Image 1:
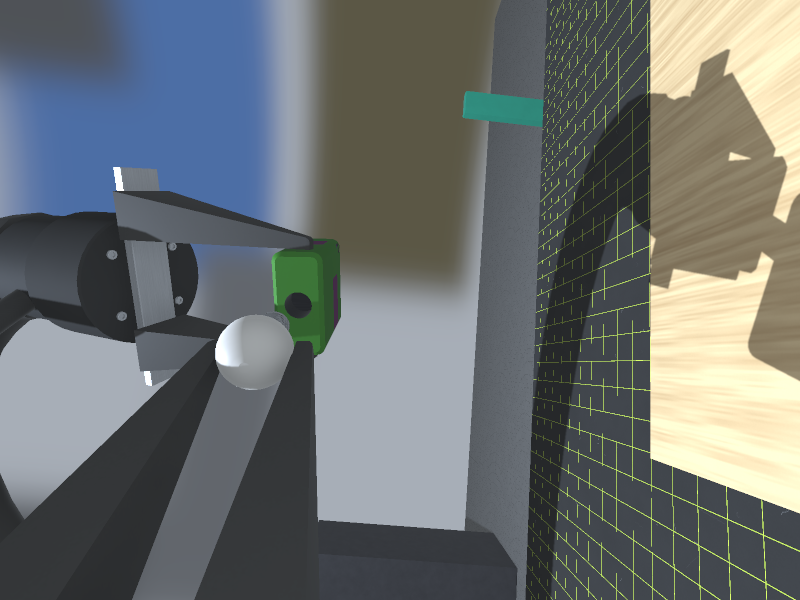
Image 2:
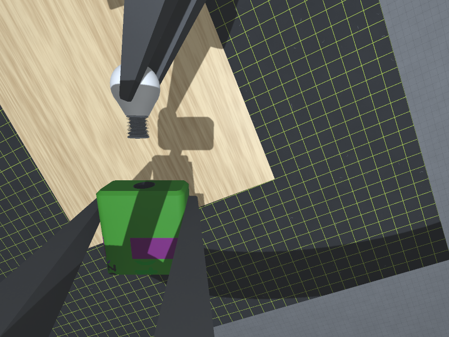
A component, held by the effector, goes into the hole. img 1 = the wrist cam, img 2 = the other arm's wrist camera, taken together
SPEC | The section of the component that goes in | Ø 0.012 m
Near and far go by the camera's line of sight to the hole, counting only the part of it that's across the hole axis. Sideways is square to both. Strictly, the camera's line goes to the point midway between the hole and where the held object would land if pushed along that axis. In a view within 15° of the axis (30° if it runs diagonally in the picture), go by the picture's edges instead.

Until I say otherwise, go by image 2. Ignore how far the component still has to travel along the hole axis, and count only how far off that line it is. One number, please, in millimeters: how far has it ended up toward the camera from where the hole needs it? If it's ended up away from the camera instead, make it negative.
+2 mm
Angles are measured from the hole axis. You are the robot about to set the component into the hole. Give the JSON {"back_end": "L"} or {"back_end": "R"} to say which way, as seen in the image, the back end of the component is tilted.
{"back_end": "R"}
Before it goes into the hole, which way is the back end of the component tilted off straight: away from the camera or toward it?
The back end is tilted 3° away from the camera.
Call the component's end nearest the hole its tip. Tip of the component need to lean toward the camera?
No
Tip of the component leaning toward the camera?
Yes
